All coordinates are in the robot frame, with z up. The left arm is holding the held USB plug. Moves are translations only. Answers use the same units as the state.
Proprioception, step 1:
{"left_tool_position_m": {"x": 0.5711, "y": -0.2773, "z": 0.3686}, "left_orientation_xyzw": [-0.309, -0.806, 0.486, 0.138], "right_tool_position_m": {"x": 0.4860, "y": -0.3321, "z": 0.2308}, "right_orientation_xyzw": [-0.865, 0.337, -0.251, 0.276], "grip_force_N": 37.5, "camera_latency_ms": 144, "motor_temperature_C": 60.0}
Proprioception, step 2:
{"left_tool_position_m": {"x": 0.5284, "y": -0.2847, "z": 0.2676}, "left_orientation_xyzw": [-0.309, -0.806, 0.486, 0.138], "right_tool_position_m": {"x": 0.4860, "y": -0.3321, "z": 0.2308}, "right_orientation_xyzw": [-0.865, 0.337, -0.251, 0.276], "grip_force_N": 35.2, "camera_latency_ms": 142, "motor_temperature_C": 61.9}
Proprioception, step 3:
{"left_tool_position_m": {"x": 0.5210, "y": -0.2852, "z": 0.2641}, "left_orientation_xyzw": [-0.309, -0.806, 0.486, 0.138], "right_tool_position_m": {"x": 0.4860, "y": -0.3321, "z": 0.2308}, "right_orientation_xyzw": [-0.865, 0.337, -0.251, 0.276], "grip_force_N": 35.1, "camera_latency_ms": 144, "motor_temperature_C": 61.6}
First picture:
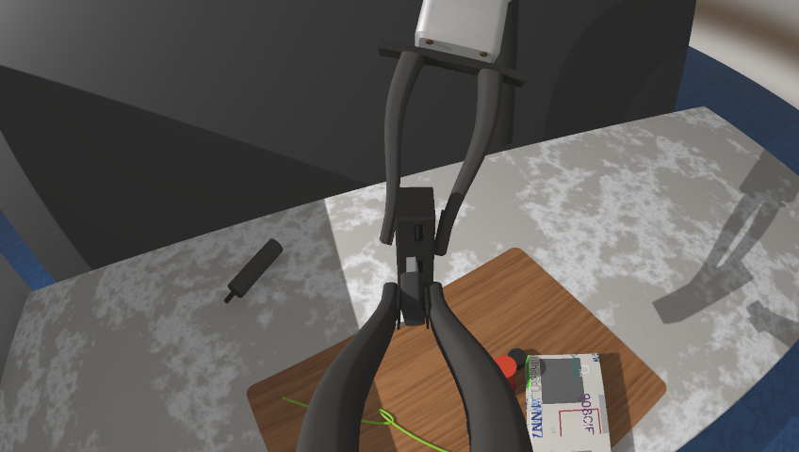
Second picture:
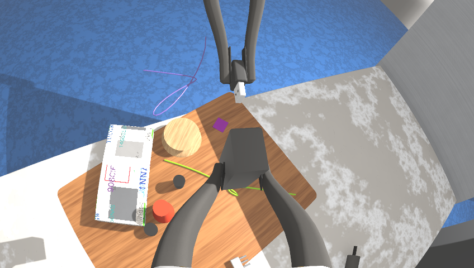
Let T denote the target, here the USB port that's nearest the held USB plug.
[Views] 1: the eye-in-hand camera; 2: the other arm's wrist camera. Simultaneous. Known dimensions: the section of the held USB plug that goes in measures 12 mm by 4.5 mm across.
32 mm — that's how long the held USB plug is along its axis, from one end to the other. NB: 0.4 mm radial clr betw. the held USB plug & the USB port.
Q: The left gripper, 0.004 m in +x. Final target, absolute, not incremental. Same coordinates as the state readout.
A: {"x": 0.5250, "y": -0.2852, "z": 0.2641}

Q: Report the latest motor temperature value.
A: 61.6 C
